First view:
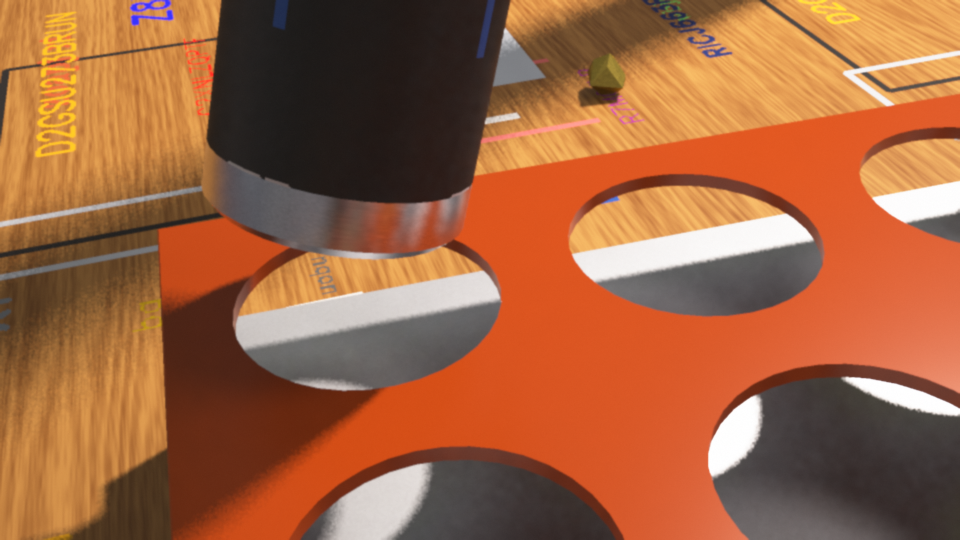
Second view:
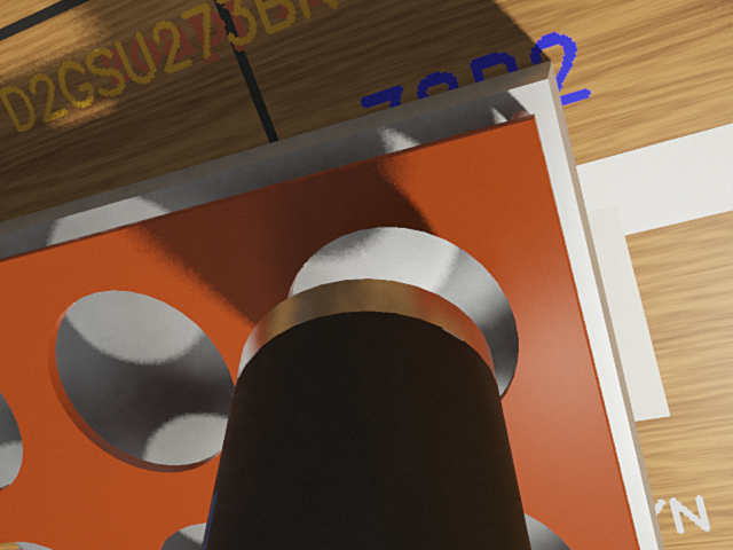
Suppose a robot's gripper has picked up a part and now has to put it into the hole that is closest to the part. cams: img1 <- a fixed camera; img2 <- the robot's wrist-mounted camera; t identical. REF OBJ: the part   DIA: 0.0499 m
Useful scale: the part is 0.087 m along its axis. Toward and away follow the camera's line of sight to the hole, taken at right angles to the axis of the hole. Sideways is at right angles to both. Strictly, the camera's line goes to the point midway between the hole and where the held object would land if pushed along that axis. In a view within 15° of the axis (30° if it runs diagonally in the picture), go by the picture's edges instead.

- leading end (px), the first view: (333,210)
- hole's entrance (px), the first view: (368,299)
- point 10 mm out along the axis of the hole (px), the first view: (363,260)
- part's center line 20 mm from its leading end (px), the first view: (349,109)
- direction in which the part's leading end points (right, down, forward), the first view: [-0.20, 0.91, 0.37]
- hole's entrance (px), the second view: (397,340)
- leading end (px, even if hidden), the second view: (366,373)
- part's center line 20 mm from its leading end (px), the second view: (366,452)
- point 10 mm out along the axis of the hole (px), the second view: (387,362)
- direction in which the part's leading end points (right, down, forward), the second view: [0.00, -0.58, 0.81]
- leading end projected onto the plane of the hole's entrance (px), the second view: (391,323)
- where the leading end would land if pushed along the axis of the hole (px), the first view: (346,303)

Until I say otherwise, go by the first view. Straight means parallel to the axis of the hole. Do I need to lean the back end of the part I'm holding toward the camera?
Yes.

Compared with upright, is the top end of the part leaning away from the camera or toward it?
away

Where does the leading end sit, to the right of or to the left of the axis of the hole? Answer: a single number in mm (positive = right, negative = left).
-4

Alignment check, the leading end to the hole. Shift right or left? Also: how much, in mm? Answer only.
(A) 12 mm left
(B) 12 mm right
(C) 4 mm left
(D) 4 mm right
D

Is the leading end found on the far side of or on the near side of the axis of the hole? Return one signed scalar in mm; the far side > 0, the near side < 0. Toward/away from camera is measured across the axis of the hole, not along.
0

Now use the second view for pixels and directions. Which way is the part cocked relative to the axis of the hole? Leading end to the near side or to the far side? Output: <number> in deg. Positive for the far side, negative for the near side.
-6.7
